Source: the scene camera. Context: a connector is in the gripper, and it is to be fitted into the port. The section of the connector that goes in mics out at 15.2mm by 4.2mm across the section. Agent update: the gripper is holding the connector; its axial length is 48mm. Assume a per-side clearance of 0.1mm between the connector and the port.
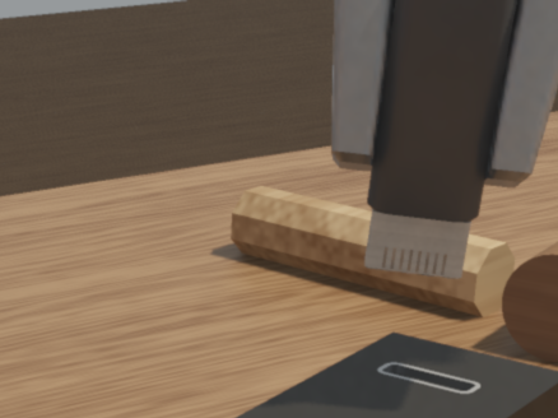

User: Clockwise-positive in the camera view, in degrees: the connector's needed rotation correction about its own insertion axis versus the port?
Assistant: 26°
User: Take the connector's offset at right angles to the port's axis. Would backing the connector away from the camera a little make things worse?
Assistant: No
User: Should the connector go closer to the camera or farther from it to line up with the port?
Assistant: Farther
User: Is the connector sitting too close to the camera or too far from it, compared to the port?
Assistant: Too close
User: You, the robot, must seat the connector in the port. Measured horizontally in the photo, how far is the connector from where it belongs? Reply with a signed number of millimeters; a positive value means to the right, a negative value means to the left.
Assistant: -4.1 mm
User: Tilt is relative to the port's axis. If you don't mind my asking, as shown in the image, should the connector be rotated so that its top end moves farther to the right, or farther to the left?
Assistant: Its top end should move 4° farther to the left.
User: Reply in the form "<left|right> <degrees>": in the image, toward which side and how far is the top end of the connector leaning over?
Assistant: right 4
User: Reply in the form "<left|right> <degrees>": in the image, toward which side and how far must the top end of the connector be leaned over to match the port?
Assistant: left 4
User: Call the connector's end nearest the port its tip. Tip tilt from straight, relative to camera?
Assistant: 3° away from the camera.
